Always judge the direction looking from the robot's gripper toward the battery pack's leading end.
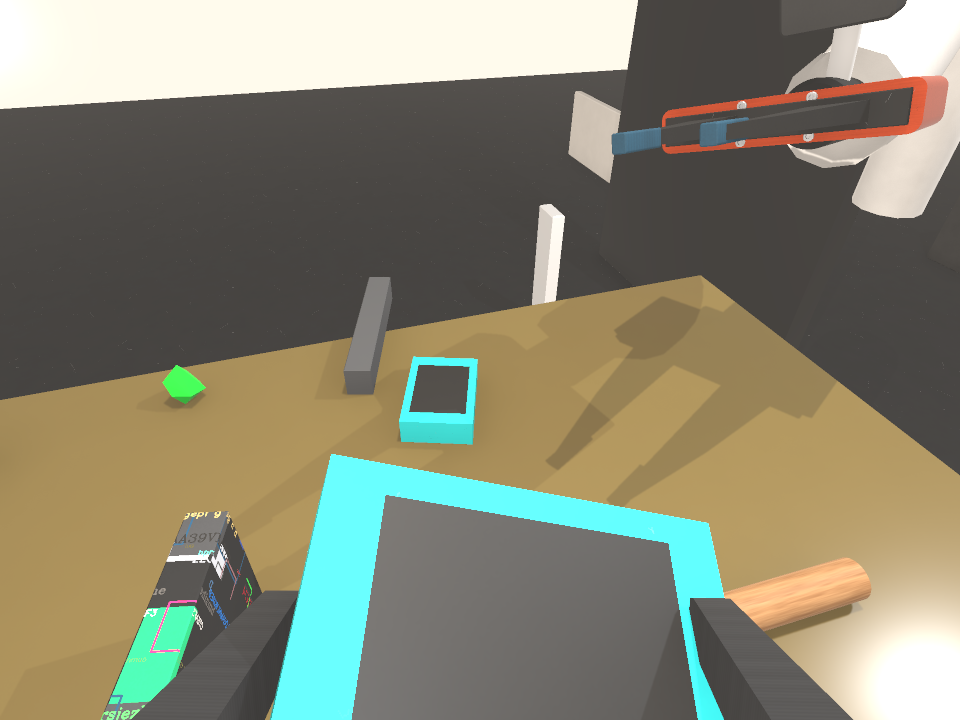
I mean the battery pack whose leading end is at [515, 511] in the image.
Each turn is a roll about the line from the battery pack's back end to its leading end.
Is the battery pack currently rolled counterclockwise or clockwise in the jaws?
clockwise
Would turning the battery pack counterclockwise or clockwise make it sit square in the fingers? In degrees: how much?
19 degrees counterclockwise
